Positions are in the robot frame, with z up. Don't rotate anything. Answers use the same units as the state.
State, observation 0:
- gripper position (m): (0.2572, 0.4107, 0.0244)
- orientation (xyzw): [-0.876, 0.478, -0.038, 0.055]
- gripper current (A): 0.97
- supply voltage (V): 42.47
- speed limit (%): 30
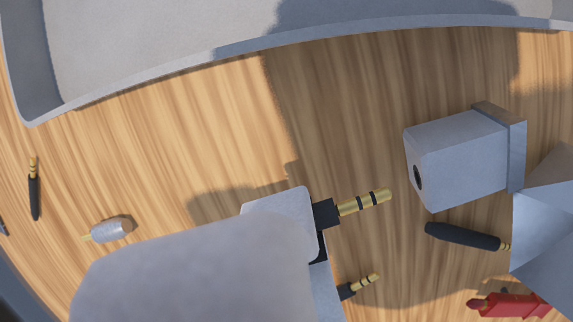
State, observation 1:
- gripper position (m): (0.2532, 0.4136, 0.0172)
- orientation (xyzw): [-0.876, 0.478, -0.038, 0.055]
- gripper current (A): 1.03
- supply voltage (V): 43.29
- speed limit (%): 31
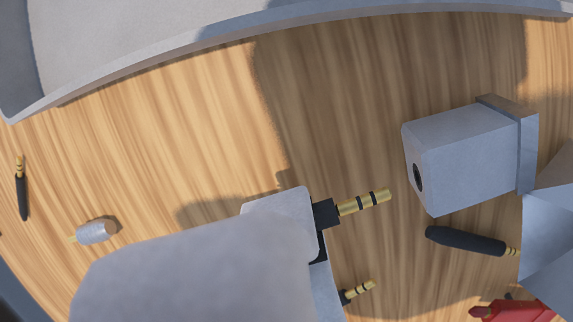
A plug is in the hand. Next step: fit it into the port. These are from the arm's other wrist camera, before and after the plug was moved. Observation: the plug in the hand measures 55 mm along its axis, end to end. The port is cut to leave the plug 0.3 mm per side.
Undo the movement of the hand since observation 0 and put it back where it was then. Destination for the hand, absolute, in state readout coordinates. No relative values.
(0.2572, 0.4107, 0.0244)
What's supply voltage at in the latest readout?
43.29 V
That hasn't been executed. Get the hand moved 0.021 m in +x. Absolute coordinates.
(0.2742, 0.4136, 0.0172)
